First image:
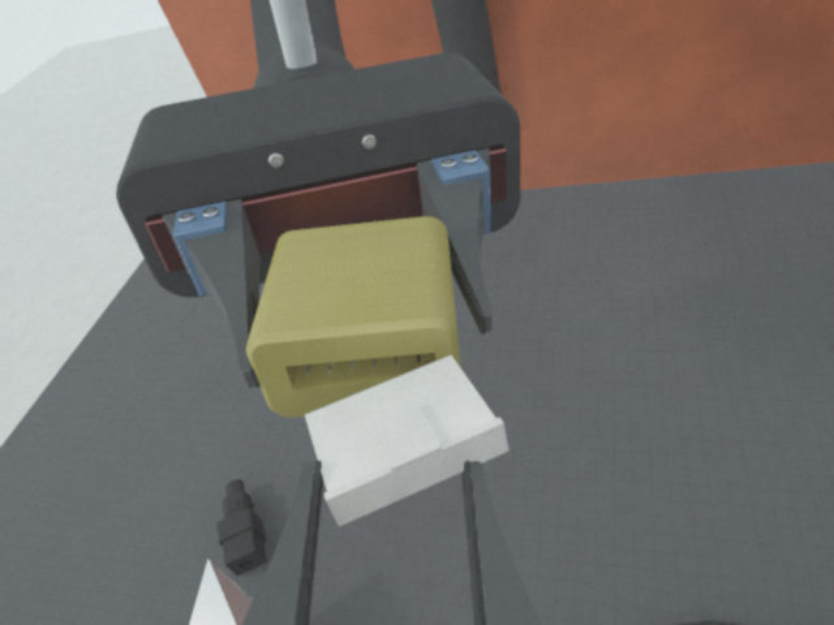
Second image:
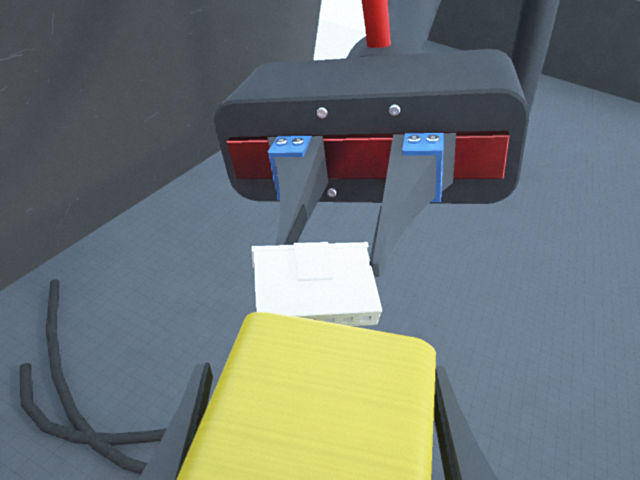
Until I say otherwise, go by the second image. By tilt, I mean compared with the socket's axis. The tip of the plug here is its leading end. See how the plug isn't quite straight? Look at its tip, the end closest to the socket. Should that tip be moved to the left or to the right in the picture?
Left

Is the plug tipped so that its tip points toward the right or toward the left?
Its tip points toward the right.

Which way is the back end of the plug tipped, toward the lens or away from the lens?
Toward the lens

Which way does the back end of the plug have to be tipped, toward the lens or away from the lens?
Away from the lens

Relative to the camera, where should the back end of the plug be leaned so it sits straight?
Away from the camera

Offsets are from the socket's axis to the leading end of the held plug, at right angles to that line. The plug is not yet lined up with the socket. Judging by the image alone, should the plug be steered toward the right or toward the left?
Toward the right

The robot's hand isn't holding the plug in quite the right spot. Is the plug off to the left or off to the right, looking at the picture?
It's off to the left.
